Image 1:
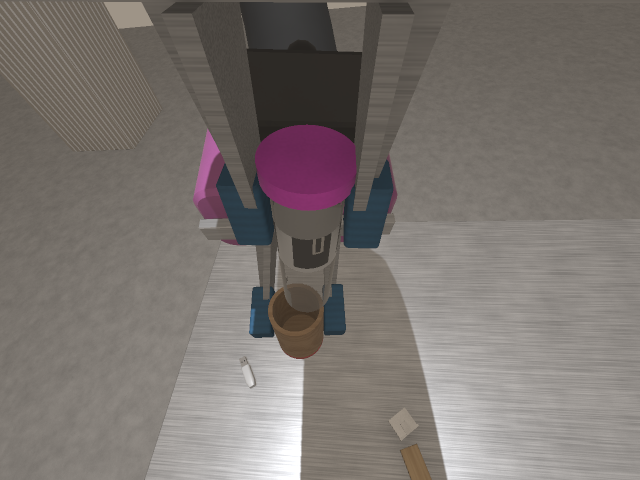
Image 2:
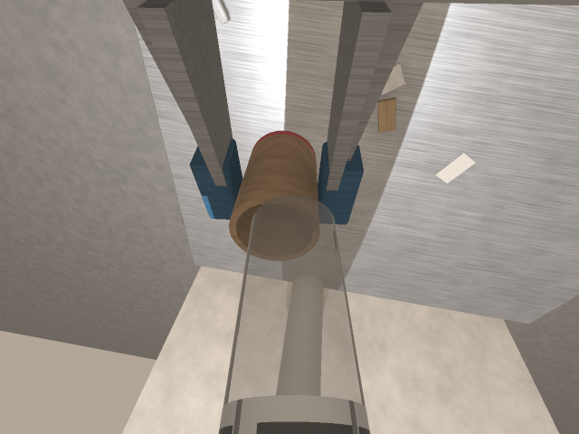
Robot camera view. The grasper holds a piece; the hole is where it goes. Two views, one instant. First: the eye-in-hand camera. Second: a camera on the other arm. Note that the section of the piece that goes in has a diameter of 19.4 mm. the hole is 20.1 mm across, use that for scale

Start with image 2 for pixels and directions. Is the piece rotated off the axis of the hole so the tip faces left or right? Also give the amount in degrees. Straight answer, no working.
3° left
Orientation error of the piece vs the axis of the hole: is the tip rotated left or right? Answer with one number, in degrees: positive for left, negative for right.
3
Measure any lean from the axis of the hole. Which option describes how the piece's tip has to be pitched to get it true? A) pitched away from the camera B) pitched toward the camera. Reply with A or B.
A
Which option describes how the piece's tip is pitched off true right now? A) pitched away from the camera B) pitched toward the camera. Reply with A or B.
B
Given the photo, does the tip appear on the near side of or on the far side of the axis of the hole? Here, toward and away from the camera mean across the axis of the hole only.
near side
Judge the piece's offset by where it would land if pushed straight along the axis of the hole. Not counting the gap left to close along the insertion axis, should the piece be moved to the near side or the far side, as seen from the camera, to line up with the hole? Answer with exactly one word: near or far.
far
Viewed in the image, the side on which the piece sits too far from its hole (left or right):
Right
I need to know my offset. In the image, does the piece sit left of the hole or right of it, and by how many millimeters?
Right of it, 4.5 mm
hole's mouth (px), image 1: (295, 308)
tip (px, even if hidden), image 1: (307, 291)
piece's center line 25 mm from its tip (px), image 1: (307, 262)
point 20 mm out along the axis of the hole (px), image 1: (291, 286)
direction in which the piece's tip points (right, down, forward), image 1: [-0.04, 0.57, 0.82]
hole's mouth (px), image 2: (274, 232)
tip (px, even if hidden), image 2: (293, 224)
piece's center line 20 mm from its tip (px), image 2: (293, 304)
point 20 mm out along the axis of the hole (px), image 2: (264, 303)
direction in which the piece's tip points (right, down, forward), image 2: [0.01, -0.70, 0.71]
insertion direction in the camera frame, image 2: [0.05, -0.68, 0.74]
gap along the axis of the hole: 2.8 mm
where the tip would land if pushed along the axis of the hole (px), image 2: (293, 216)
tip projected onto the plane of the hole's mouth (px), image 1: (307, 294)
